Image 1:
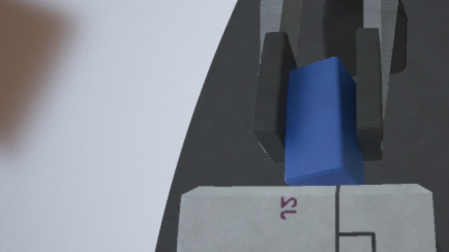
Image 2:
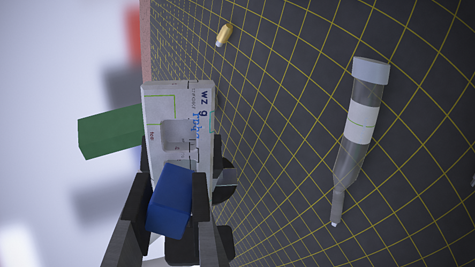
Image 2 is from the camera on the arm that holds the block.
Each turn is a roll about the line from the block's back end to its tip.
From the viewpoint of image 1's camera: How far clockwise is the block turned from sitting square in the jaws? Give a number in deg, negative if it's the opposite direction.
-19
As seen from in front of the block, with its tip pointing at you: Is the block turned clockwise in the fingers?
no
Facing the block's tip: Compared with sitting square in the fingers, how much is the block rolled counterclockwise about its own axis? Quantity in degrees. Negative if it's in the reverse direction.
19
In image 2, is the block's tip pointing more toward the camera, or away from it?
away
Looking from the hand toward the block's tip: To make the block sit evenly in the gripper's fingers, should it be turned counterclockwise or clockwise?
counterclockwise
